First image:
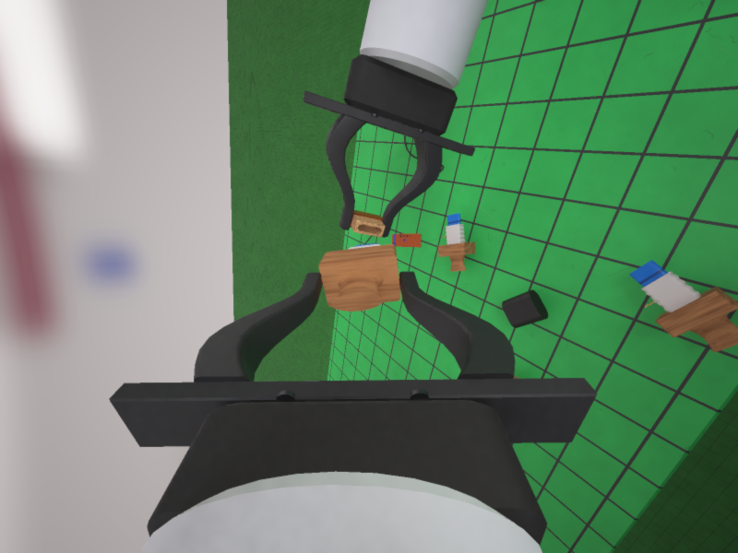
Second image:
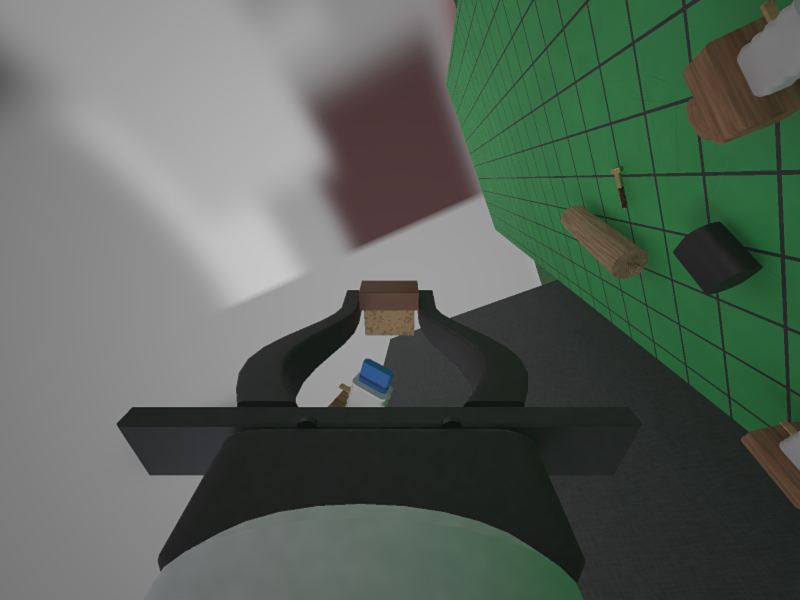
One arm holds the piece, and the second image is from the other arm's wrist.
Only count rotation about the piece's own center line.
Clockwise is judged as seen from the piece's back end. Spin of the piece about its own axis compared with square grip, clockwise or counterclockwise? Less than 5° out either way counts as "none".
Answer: Counterclockwise

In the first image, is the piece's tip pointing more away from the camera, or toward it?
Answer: Away

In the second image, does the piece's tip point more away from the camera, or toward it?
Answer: Toward
